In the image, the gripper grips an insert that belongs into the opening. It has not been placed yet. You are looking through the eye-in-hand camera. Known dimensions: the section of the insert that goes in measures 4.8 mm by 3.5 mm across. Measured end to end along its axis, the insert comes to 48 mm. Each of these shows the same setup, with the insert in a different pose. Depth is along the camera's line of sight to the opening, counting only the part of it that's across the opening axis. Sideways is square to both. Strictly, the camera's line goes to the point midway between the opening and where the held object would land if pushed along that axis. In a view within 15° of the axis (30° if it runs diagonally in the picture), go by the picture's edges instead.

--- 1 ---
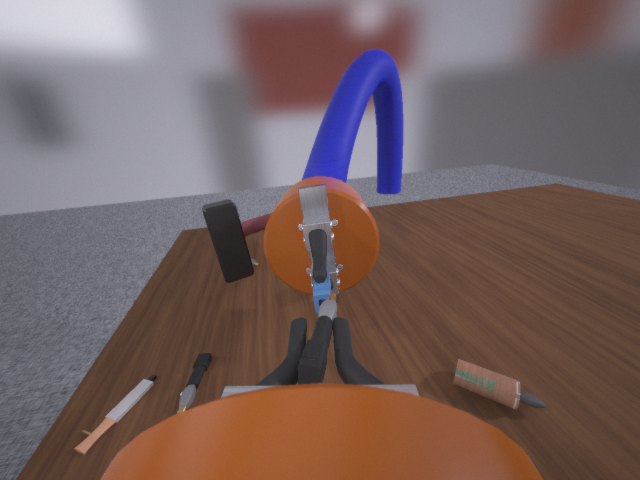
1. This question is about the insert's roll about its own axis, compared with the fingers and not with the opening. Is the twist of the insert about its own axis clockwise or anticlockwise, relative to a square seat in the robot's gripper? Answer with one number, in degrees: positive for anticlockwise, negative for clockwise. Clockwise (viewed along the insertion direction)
0
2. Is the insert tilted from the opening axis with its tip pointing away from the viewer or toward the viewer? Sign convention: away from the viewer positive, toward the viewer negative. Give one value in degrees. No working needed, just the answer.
+4
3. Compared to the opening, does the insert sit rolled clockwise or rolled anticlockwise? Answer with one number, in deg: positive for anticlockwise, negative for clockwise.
-8
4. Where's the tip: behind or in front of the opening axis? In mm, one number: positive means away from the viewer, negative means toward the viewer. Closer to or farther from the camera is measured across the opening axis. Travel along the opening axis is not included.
-4.1
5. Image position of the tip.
(332, 297)
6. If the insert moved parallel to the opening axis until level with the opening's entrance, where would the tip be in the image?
(332, 295)

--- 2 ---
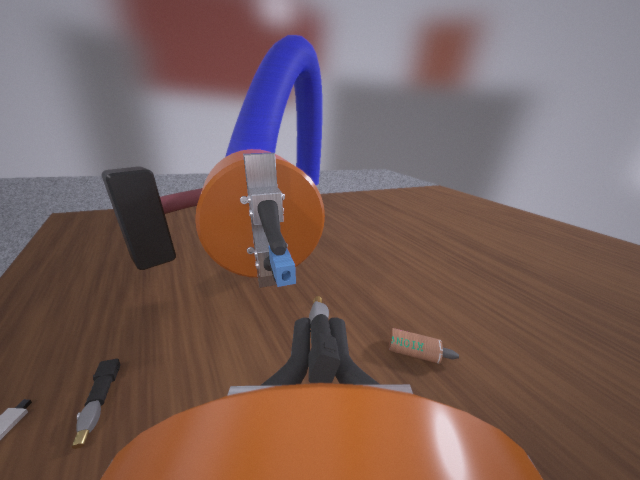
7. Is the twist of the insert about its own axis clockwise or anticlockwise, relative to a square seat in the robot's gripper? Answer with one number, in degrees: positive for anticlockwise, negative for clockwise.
-21
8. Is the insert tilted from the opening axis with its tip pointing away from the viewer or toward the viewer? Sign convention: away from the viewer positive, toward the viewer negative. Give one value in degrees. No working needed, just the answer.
+17
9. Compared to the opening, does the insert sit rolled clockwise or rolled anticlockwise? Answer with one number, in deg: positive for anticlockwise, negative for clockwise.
-23
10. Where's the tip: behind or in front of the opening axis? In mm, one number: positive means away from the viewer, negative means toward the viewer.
+19.0
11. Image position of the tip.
(317, 300)
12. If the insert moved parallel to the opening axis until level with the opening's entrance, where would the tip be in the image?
(316, 299)

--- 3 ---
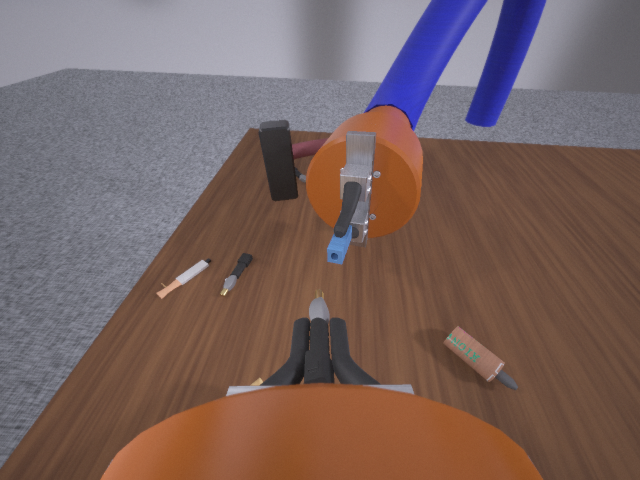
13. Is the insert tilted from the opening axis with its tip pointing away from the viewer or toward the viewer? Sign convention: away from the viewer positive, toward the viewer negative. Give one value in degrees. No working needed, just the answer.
+20
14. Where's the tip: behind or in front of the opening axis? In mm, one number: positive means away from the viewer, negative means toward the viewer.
-1.1
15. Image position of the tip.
(319, 293)
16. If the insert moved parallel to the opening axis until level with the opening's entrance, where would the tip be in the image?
(334, 255)

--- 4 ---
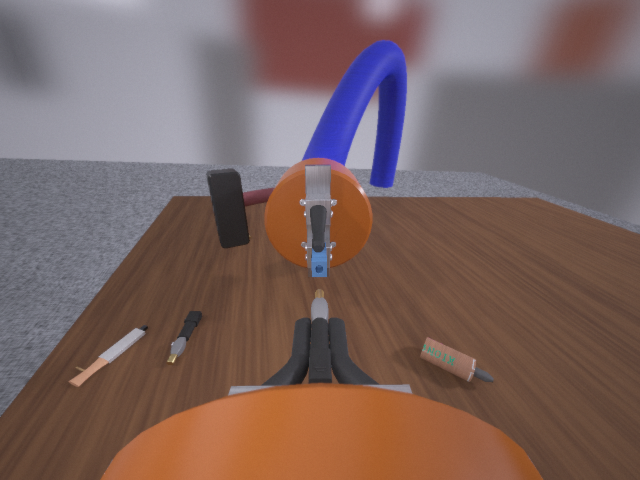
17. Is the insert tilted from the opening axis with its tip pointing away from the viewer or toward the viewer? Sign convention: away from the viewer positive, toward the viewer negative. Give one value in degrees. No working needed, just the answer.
0
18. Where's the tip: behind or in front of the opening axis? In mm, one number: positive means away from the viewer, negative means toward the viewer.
0.0
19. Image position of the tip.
(319, 293)
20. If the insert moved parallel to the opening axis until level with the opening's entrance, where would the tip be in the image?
(319, 269)

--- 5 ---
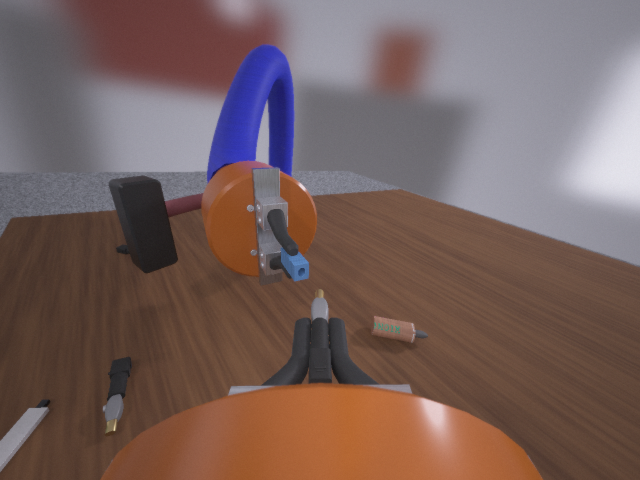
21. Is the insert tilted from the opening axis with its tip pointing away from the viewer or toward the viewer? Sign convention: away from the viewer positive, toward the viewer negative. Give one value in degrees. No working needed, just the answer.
+13
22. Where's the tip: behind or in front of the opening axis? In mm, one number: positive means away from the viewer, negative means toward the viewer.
-1.0
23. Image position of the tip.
(319, 293)
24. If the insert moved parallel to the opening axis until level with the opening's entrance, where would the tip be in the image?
(301, 270)

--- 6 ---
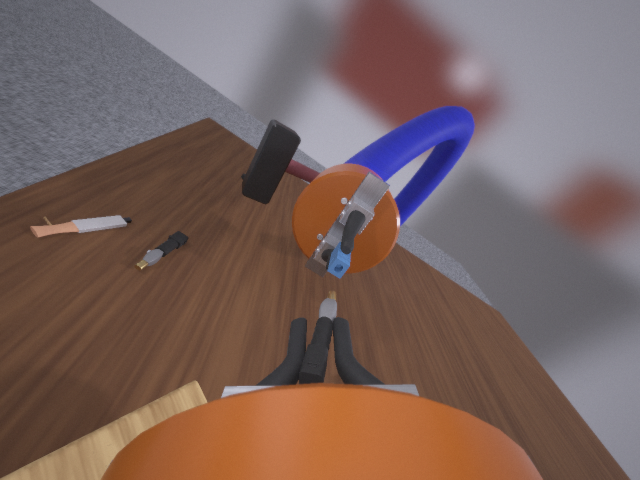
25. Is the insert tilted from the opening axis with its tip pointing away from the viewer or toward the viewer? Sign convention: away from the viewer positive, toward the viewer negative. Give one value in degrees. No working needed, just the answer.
-1
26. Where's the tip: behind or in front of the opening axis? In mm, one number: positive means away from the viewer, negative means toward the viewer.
+2.3
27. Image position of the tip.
(332, 294)
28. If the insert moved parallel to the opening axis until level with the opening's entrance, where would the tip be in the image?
(336, 272)

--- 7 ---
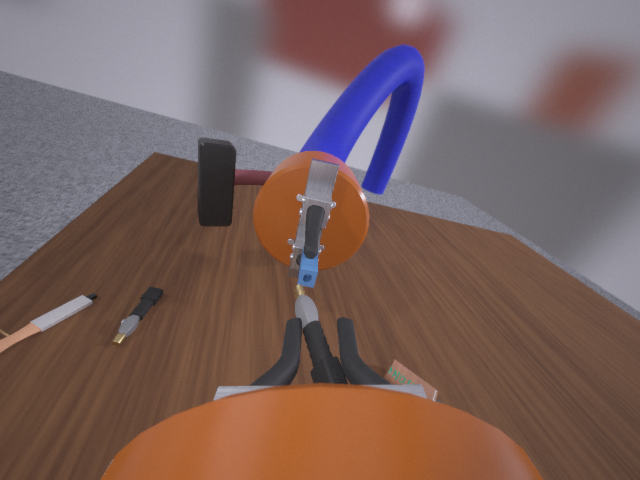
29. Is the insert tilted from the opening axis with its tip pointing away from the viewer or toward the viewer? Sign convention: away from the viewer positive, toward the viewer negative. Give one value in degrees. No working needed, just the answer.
-9
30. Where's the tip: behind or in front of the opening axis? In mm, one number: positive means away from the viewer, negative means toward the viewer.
-1.0
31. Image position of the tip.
(298, 287)
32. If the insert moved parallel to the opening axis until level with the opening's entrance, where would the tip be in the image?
(299, 275)

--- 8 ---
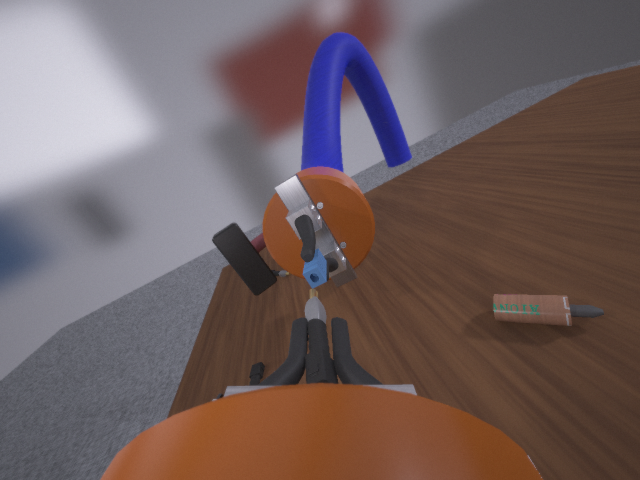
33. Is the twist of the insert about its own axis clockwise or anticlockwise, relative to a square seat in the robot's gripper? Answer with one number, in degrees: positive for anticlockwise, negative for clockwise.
+31
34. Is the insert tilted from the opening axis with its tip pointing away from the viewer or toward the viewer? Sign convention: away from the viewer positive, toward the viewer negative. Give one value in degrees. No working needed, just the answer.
-5
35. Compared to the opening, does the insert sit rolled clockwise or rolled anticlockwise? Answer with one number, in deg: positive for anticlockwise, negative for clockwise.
+1
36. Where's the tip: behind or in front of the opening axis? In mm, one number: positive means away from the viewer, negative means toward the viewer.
+1.3
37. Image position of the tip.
(313, 292)
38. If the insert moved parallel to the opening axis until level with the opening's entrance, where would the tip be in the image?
(314, 280)
